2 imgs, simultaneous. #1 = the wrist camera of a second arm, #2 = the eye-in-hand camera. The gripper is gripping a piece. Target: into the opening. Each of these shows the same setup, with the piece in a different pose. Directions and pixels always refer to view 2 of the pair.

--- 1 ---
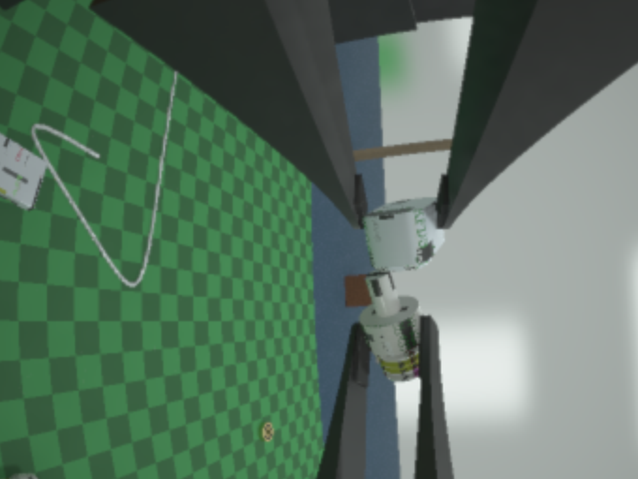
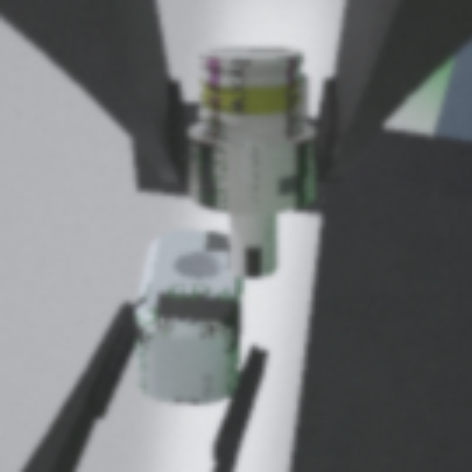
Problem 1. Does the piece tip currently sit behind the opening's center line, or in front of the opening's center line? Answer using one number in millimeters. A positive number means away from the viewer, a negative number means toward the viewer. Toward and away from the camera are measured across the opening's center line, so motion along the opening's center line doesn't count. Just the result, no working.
-7.3
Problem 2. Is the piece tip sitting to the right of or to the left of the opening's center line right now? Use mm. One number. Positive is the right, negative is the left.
10.9
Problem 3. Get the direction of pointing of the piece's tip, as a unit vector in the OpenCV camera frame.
[0.01, 0.90, 0.43]
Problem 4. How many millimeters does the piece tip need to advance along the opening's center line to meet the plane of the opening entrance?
4.0 mm

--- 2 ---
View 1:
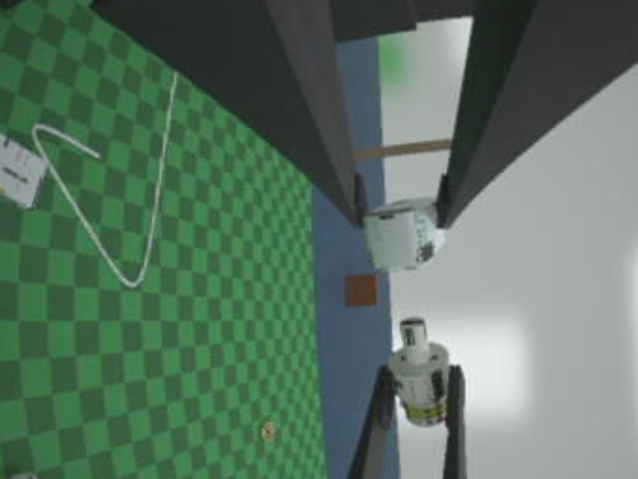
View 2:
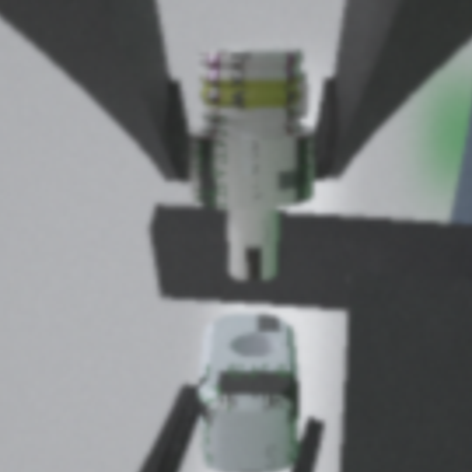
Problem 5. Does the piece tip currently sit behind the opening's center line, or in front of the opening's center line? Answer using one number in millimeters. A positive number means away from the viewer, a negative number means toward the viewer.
-10.4
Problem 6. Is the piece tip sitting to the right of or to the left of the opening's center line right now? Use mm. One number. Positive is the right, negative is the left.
0.1
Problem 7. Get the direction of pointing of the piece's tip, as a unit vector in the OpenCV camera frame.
[0.01, 0.94, 0.35]
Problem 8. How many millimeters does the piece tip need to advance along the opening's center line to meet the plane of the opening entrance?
21.9 mm

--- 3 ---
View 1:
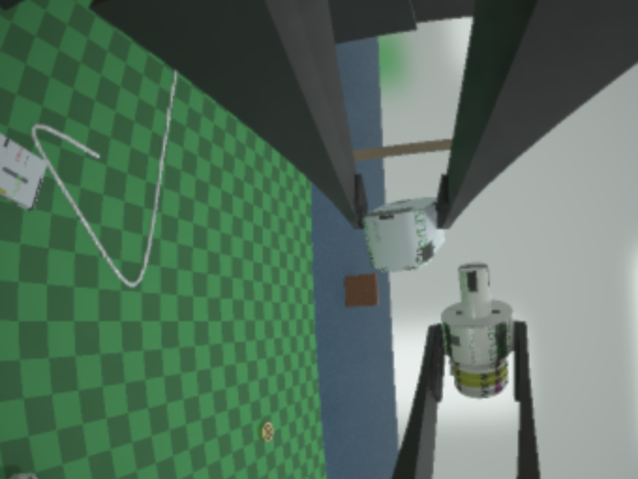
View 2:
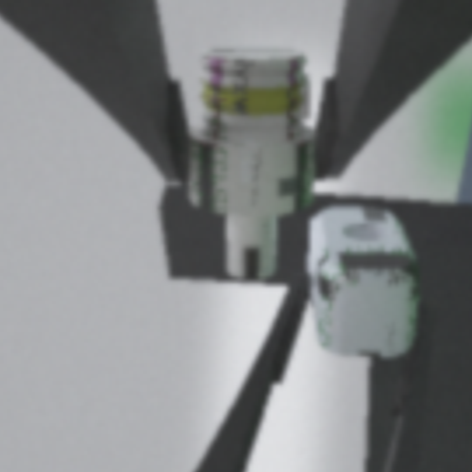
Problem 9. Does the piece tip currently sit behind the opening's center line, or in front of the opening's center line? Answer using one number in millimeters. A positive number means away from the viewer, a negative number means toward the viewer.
-21.4
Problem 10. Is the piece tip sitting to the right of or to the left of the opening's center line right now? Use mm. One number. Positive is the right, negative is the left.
-23.3
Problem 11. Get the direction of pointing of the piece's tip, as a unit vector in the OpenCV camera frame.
[-0.01, 0.90, 0.44]
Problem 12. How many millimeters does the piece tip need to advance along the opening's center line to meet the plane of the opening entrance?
0.3 mm

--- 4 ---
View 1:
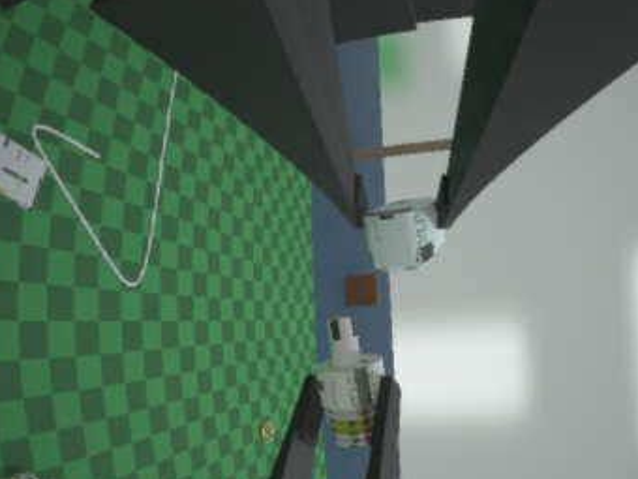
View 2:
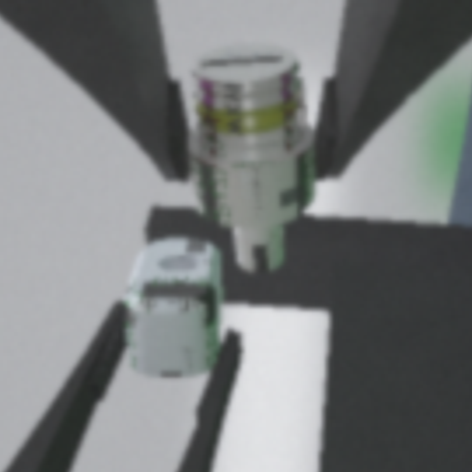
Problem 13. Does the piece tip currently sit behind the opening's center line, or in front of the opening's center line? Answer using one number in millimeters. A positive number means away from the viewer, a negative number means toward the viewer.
-27.7
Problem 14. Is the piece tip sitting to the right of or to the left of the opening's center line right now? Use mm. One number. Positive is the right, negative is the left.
17.7
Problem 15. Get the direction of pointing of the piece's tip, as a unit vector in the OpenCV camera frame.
[0.07, 0.77, 0.63]
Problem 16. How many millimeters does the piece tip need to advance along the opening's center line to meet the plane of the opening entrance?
12.3 mm

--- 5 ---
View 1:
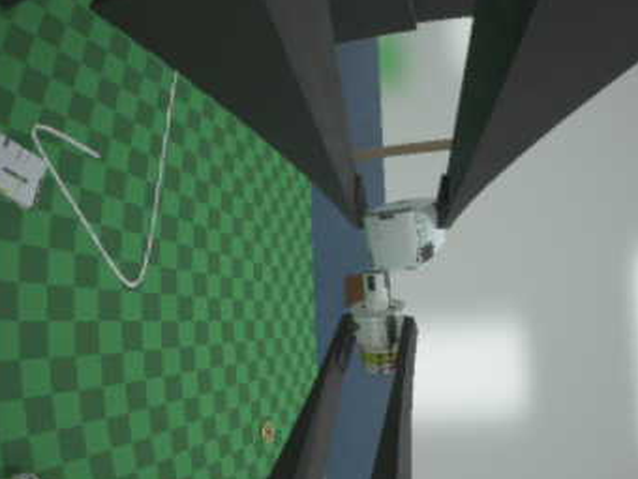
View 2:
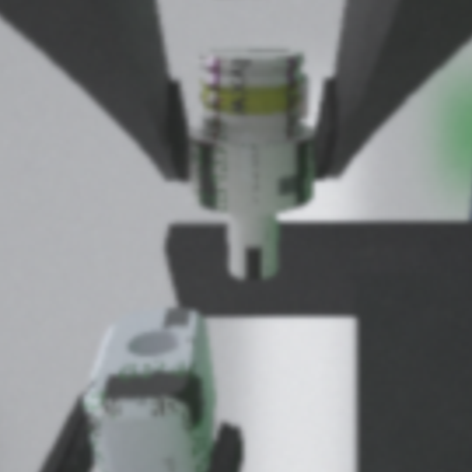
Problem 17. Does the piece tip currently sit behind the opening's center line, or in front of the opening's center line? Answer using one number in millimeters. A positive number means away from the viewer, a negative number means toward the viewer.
9.1
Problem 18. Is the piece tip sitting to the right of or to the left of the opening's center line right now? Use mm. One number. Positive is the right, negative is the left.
20.5
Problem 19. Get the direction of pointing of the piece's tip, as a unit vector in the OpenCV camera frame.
[0.01, 0.90, 0.43]
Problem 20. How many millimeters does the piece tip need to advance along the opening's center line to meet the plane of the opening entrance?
8.4 mm
